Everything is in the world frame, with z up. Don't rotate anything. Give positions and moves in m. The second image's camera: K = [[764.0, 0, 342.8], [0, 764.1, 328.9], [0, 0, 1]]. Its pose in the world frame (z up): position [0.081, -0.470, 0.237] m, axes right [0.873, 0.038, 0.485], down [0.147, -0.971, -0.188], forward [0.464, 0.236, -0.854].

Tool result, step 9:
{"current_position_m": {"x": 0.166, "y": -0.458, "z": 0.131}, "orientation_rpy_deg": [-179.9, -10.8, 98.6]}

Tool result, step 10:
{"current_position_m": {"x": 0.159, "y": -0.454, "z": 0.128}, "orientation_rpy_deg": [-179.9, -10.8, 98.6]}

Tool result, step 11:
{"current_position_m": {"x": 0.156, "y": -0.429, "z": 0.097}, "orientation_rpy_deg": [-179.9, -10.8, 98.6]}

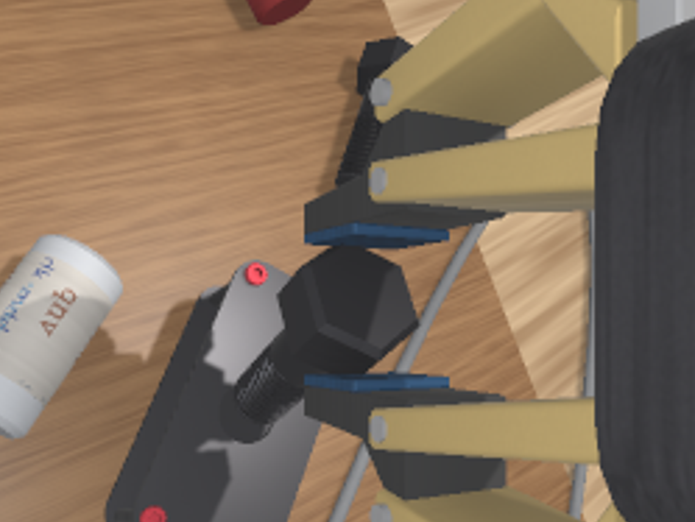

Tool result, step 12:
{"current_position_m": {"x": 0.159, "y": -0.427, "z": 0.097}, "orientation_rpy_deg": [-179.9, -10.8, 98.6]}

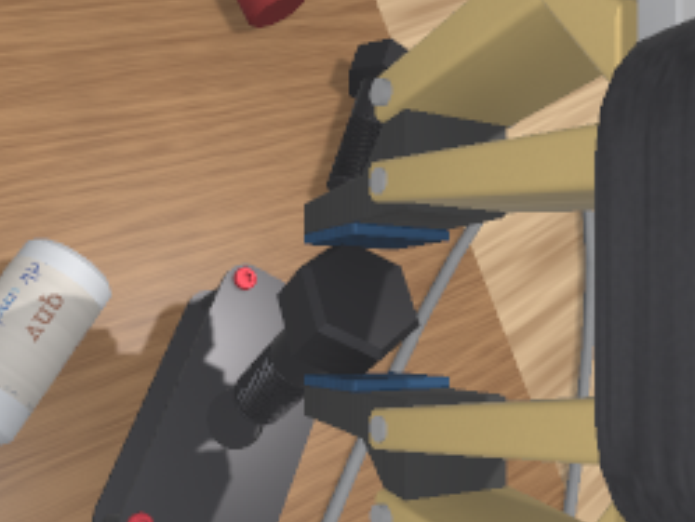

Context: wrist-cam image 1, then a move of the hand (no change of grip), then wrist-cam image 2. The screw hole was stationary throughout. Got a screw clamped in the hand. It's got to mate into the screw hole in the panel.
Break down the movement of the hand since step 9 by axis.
{"x": -0.007, "y": 0.031, "z": -0.034}

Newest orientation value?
[-179.9, -10.8, 98.6]

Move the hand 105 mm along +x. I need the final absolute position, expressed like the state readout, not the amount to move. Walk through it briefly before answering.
Now at {"x": 0.159, "y": -0.427, "z": 0.097}
Move by {"x": 0.105, "y": 0.000, "z": 0.000}
x: 0.159 + 0.105 = 0.264
y: -0.427 + 0.000 = -0.427
z: 0.097 + 0.000 = 0.097
=> {"x": 0.264, "y": -0.427, "z": 0.097}
